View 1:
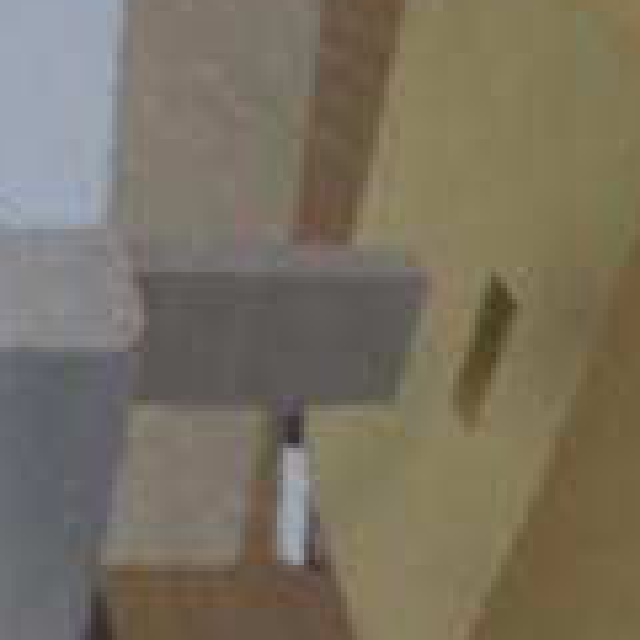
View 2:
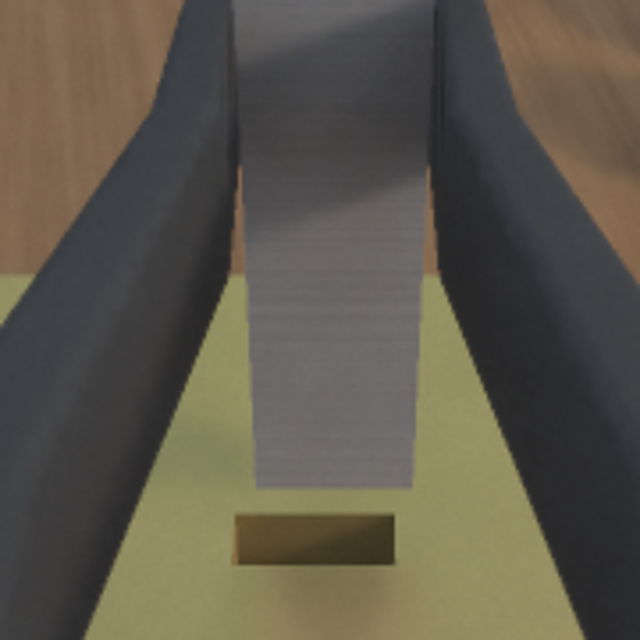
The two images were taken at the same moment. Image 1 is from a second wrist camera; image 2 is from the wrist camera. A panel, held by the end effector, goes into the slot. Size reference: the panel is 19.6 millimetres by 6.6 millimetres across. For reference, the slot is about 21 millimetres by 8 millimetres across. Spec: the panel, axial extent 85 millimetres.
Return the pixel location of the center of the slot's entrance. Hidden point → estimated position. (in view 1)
x=482, y=355

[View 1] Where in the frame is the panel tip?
x=403, y=328

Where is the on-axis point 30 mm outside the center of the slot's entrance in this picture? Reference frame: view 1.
x=263, y=354

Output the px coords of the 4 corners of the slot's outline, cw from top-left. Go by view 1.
x=493, y=269, x=517, y=305, x=469, y=438, x=450, y=400

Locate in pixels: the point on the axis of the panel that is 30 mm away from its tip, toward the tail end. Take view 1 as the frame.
x=174, y=325

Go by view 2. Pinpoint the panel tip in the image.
x=334, y=468

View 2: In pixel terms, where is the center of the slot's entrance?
x=313, y=538

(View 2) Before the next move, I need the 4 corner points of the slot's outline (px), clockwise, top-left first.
x=234, y=512, x=393, y=512, x=395, y=565, x=231, y=565

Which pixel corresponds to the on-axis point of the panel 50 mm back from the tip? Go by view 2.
x=334, y=162

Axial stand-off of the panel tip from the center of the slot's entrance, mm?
11.3 mm

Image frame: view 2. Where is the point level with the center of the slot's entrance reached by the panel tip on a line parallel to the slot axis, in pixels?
x=334, y=525

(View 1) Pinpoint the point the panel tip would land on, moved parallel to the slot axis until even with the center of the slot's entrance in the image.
x=482, y=329

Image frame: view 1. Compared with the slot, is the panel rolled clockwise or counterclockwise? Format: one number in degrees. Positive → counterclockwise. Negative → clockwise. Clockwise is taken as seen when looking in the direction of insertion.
0

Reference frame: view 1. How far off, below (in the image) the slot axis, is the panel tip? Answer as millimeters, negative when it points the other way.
-3.4
